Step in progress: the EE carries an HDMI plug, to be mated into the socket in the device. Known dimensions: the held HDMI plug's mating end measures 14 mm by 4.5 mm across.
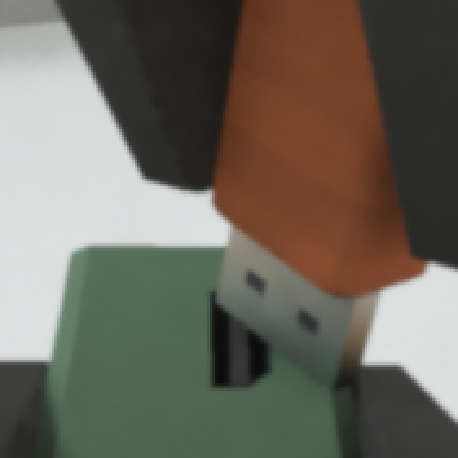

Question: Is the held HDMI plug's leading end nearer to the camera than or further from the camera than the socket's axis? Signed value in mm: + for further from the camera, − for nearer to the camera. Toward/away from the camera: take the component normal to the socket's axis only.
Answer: -1
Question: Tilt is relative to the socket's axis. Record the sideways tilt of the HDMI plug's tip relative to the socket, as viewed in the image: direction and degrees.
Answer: Left, 8°
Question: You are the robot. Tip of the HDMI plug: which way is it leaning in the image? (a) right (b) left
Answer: b
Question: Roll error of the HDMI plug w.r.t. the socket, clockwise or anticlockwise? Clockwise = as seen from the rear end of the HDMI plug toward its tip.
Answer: anticlockwise
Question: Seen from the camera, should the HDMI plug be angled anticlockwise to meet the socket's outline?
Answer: No
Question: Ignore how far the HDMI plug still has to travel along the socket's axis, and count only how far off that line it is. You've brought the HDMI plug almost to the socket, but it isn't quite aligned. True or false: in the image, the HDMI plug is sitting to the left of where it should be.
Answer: False
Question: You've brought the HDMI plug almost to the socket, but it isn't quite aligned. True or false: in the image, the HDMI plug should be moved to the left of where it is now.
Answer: True
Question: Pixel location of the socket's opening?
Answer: [239, 337]
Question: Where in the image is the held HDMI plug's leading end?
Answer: [292, 340]
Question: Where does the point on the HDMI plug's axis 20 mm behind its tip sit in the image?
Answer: [347, 103]
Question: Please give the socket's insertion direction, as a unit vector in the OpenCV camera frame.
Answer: [-0.04, 0.81, 0.59]
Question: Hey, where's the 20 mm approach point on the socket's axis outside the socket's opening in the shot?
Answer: [247, 100]
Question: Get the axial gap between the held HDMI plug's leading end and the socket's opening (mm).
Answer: 1 mm
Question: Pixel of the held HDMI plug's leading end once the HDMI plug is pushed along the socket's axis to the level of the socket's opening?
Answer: [291, 349]
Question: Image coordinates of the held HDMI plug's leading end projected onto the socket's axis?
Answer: [239, 328]
